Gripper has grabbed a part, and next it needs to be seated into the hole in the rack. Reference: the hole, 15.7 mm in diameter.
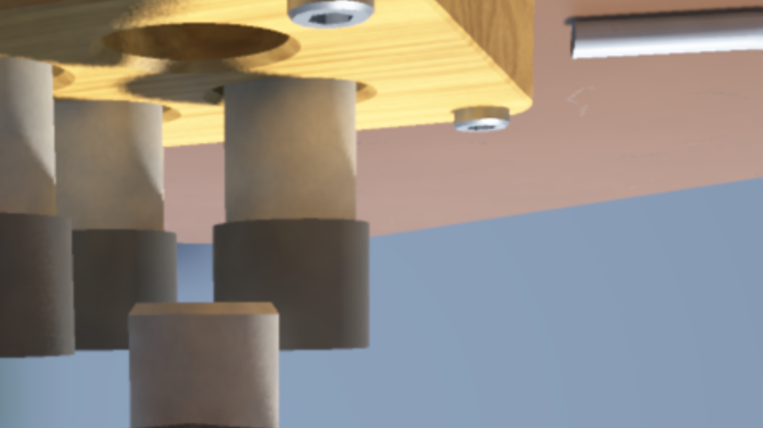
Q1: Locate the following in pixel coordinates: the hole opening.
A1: (195,50)
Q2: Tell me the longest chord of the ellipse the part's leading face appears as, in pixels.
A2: 135 px
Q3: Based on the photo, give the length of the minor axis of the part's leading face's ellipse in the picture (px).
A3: 2 px
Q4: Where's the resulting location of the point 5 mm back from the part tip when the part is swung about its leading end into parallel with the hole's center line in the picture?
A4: (204,359)
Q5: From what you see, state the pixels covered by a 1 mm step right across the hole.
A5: 12.1
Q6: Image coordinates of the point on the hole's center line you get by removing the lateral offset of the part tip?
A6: (199,302)
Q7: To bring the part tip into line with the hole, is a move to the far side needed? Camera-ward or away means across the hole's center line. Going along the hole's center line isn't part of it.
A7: No
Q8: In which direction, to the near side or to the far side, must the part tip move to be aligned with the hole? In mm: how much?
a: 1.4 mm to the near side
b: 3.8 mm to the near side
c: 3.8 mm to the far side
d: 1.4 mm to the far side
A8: b
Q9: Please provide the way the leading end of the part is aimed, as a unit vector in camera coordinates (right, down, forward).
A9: [-0.01, -0.99, -0.12]
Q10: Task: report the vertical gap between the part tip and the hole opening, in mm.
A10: 20.7 mm
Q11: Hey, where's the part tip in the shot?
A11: (203,303)
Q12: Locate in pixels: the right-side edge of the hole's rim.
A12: (289,48)
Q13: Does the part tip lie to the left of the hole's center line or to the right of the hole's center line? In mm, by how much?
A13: Right, 0.4 mm
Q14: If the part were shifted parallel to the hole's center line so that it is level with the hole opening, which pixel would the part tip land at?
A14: (199,60)
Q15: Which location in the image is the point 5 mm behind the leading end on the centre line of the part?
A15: (204,359)
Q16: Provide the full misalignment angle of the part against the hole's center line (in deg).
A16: 0°
